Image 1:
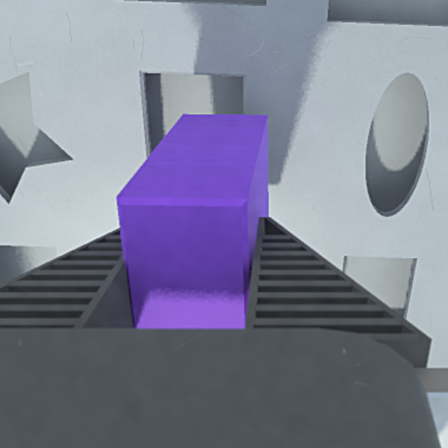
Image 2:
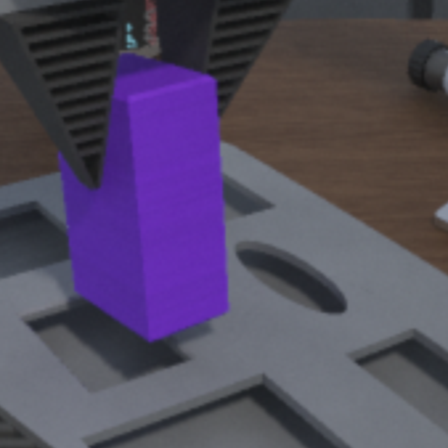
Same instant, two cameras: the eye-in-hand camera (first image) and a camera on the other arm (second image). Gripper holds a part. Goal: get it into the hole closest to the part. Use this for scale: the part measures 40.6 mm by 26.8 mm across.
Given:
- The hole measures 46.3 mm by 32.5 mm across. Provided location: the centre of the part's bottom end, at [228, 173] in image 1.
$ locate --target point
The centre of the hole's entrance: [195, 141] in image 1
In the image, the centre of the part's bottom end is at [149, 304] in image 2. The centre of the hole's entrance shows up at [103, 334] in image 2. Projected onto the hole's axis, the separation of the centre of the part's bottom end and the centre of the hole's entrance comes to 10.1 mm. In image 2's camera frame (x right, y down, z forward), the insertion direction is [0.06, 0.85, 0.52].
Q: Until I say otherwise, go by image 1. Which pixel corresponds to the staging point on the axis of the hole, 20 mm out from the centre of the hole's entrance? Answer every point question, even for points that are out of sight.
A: [185, 167]

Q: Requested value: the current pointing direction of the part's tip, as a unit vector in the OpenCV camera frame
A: [0.03, -0.37, 0.93]

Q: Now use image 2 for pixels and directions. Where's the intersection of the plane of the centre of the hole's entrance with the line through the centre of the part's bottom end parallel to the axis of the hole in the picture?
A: [149, 333]

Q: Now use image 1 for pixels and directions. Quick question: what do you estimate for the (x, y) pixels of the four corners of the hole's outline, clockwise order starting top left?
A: [142, 73], [243, 77], [243, 202], [152, 199]

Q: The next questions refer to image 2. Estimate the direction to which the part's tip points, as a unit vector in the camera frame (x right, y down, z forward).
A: [0.13, 0.89, 0.45]

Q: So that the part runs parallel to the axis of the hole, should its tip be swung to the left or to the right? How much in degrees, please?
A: 4.4° left

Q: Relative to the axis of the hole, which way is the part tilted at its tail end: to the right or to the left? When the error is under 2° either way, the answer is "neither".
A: Left

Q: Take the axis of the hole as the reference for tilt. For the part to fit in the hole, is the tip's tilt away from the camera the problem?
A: No

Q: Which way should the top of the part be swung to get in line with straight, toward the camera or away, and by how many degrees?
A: Toward the camera, 4.4°

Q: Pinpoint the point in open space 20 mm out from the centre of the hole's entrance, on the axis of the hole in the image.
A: [102, 275]

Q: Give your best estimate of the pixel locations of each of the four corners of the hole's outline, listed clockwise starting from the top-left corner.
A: [19, 314], [112, 286], [192, 357], [92, 391]

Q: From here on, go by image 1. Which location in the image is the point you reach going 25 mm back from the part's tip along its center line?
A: [217, 204]

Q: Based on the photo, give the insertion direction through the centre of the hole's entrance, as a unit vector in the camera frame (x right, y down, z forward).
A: [0.01, -0.47, 0.88]

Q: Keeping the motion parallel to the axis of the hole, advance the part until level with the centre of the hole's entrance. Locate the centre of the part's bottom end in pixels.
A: [231, 160]

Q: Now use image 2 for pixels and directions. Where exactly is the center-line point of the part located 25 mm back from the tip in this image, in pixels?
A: [143, 224]

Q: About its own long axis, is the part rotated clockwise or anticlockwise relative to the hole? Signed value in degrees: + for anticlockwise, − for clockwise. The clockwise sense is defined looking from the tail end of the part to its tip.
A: 2.2

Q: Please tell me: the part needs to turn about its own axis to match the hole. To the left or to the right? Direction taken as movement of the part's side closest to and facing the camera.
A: Left
